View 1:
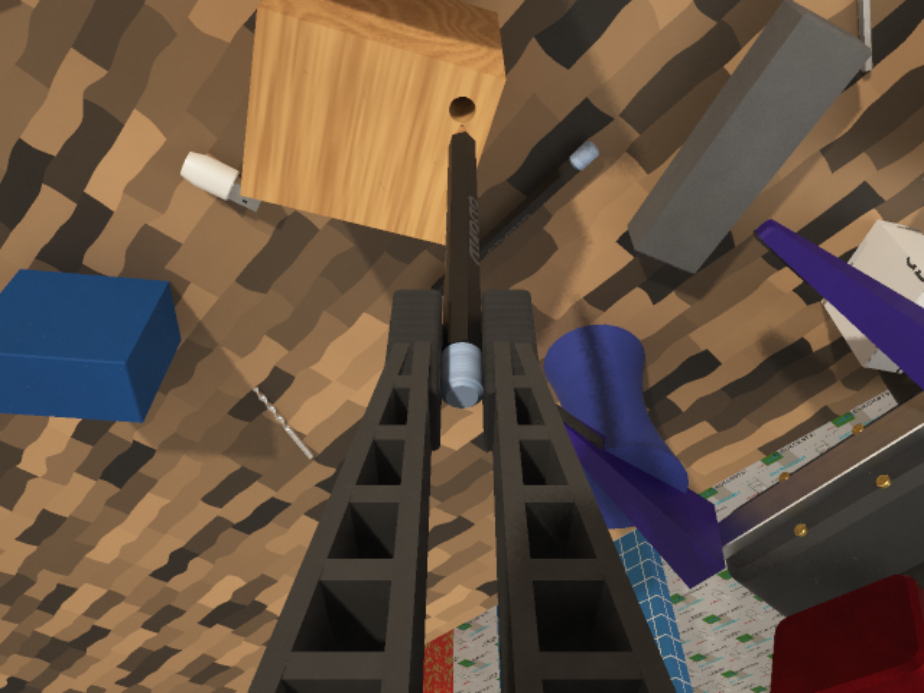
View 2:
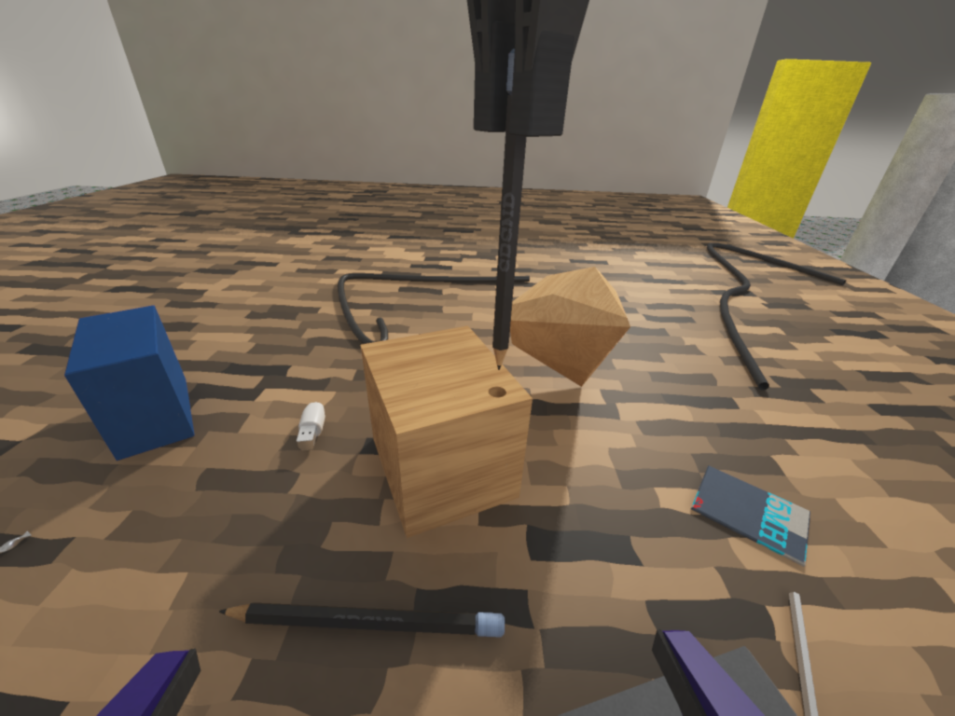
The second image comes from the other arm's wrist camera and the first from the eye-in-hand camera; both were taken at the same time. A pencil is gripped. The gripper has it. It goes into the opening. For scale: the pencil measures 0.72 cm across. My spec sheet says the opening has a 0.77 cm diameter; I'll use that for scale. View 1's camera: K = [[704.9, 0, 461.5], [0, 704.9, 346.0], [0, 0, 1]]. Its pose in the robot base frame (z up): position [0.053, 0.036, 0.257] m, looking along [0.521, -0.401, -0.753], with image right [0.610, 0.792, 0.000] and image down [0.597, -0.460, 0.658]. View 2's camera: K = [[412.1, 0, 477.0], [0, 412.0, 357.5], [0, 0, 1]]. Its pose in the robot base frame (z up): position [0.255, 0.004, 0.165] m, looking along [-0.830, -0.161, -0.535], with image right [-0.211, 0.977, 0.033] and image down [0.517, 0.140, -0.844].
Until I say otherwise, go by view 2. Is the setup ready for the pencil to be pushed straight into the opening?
Yes. It's lined up and straight, so slide it straight in.
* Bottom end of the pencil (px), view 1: (462, 125)
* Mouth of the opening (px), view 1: (462, 109)
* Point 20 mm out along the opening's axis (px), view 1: (462, 140)
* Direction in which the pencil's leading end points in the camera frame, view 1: [0.00, -0.66, 0.75]
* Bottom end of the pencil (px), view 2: (498, 369)
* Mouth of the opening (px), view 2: (497, 391)
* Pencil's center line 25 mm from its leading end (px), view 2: (502, 314)
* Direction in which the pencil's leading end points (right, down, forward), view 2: [-0.03, 0.84, 0.53]
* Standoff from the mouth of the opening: 11.0 mm
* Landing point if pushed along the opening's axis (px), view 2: (497, 391)
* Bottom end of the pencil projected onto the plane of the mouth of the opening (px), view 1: (462, 109)
